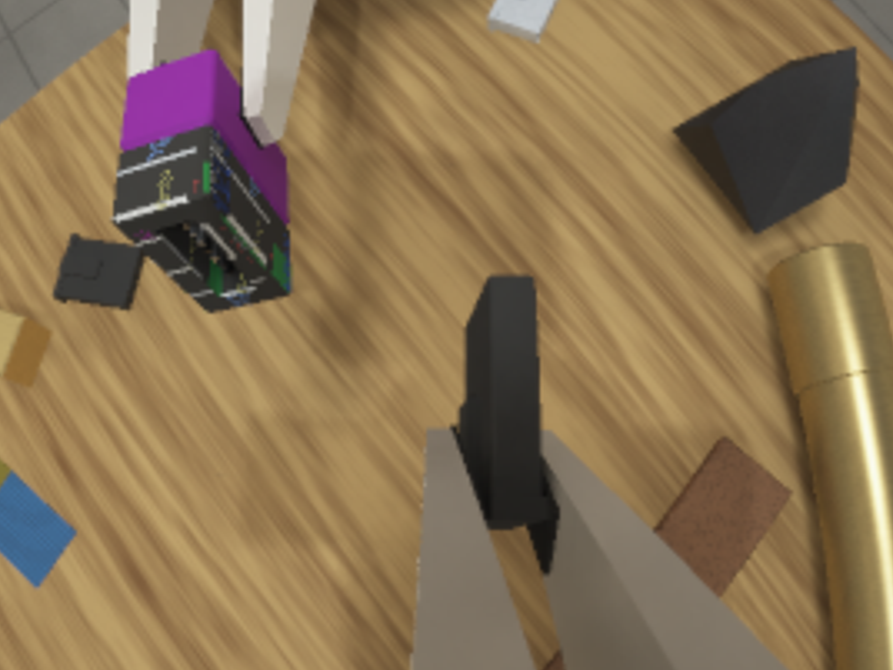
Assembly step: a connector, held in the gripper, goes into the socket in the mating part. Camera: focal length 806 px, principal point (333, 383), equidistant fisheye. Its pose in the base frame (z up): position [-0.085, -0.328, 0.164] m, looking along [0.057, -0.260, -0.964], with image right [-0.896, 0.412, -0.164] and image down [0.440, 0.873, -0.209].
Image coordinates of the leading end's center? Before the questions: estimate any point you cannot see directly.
(496, 303)
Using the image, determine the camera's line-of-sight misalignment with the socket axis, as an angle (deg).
59 deg
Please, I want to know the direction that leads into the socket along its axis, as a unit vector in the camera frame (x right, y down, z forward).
[-0.06, -0.92, 0.38]
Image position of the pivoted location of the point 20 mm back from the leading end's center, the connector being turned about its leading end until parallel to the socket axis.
(524, 495)
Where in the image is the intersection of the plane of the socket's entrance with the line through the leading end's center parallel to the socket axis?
(477, 193)
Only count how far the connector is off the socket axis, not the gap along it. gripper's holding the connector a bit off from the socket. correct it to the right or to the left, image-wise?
to the left
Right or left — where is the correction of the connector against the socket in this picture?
Left
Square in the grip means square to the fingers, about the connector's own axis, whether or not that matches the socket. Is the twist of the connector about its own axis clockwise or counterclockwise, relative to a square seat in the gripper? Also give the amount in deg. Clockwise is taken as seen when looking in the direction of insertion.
0 deg
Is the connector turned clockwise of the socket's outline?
Yes.
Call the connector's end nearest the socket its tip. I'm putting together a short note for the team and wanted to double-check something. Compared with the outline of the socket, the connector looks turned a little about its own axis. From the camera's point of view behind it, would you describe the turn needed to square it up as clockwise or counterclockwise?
Counterclockwise
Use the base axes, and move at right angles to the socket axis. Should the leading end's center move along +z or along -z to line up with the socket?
-z
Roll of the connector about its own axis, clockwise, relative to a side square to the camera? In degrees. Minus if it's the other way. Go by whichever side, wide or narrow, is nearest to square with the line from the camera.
10
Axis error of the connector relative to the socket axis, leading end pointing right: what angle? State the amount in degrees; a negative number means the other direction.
5
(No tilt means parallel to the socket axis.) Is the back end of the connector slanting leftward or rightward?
It slants leftward.
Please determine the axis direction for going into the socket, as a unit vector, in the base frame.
[-0.33, -0.93, -0.17]
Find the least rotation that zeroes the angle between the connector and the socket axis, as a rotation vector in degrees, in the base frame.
[8, -4, 6]
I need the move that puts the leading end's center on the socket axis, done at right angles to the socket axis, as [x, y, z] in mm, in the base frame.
[30.9, -10.0, -6.1]
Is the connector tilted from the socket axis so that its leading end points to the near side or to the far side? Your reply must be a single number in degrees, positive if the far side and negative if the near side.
-9
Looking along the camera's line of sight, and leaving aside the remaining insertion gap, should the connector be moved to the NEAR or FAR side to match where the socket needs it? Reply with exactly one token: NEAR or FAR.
FAR
